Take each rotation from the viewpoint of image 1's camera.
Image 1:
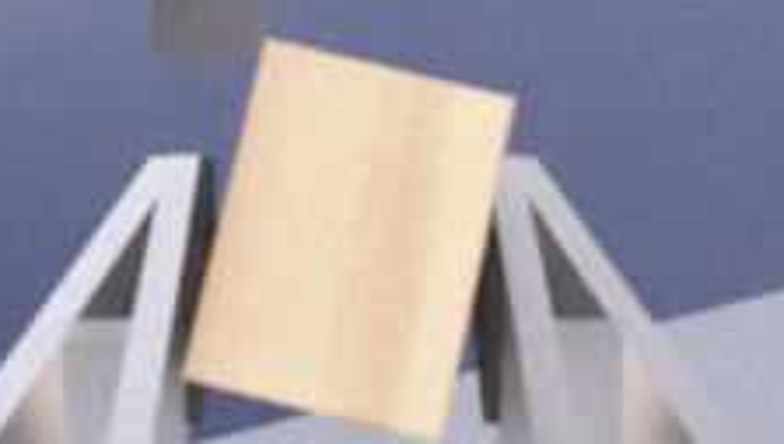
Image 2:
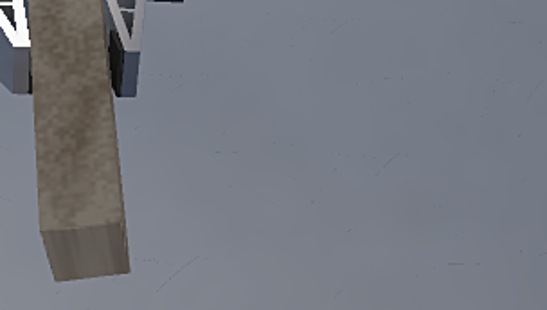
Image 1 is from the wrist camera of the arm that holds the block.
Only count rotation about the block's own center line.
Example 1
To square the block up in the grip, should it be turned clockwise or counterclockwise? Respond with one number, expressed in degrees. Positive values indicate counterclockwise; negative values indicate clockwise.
14
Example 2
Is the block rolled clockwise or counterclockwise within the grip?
Clockwise
